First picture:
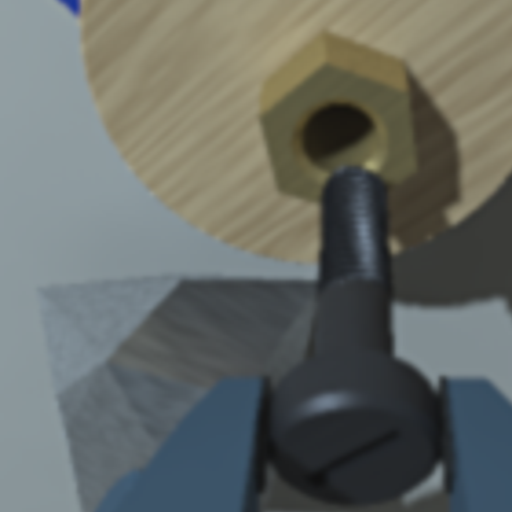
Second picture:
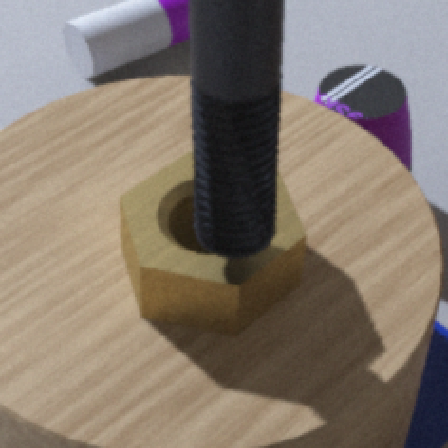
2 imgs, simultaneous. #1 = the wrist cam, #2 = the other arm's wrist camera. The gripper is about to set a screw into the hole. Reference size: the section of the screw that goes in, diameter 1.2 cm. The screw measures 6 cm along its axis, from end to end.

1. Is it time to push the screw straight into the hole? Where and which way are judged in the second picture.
No. Tilt the screw's back end 2° right, pivoting on its tip. Shift the screw 3.4 mm left and 6.7 mm farther from the camera. Then slide it straight in.
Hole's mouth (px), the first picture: x=340, y=144
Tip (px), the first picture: x=354, y=193
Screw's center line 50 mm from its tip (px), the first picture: x=354, y=404
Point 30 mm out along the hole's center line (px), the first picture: x=345, y=251
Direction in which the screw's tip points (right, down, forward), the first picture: [0.00, -0.75, 0.66]
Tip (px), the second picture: x=235, y=230
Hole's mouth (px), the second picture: x=212, y=215
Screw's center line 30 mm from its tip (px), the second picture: x=236, y=72
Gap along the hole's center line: 3.9 mm
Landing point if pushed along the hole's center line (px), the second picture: x=234, y=248
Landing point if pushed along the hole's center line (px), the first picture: x=353, y=181
